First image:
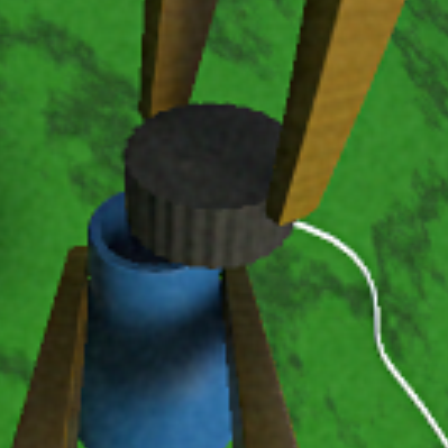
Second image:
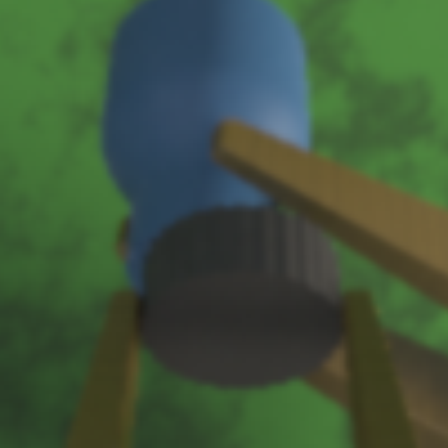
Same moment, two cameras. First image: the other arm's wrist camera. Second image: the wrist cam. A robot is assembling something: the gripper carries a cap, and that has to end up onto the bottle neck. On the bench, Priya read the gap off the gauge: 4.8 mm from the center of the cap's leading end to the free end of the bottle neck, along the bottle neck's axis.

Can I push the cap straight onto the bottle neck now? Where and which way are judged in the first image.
No. Shift the cap 9.7 mm left. Then push it straight on.
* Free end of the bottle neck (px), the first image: (154, 226)
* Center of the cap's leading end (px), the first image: (210, 209)
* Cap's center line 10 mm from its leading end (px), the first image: (213, 164)
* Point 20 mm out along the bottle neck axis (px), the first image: (154, 136)
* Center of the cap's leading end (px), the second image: (241, 268)
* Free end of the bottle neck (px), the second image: (200, 274)
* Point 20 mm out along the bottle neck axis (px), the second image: (197, 376)
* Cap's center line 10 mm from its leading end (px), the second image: (241, 320)
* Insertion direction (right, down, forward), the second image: [0.01, -0.57, 0.82]
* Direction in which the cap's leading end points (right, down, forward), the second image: [0.01, -0.57, 0.82]
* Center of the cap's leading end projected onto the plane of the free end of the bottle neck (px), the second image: (241, 245)
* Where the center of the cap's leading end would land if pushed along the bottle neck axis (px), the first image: (209, 230)
